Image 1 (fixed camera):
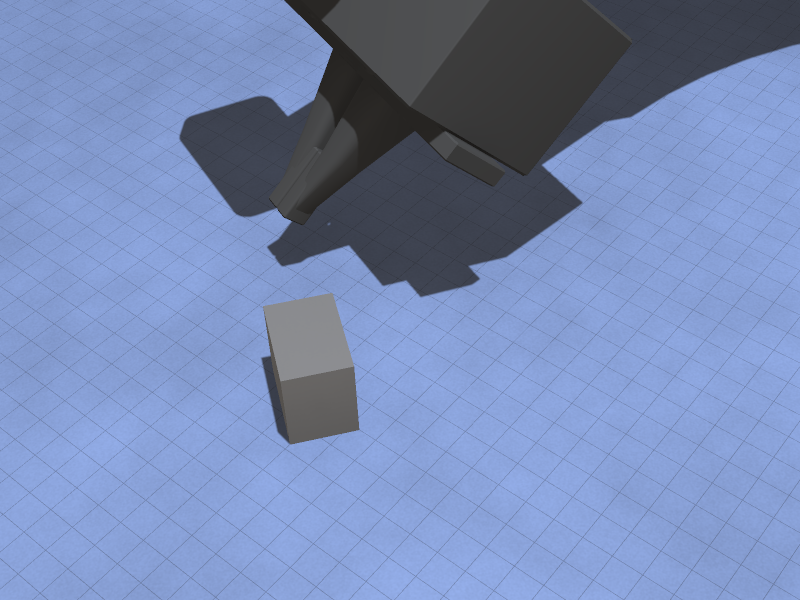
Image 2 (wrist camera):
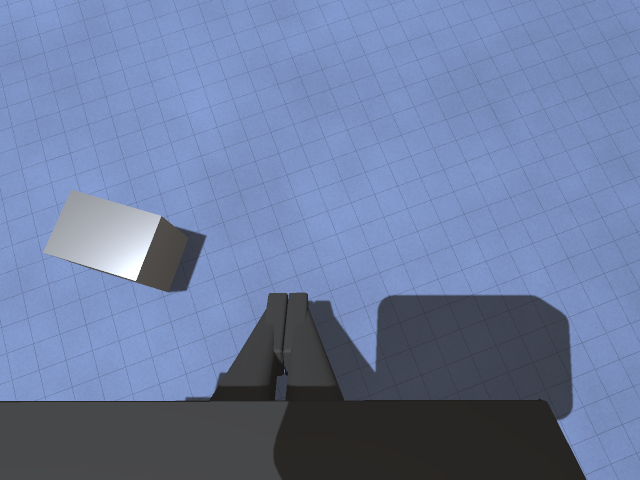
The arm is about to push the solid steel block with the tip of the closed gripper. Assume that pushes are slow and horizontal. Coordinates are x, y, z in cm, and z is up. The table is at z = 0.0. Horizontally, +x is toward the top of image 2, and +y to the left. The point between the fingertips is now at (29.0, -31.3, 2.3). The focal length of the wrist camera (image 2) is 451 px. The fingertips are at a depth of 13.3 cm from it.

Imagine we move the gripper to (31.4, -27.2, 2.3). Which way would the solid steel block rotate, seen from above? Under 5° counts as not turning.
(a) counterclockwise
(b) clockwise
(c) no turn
a

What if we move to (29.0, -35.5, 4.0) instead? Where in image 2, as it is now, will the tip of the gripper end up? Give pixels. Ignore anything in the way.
(443, 298)
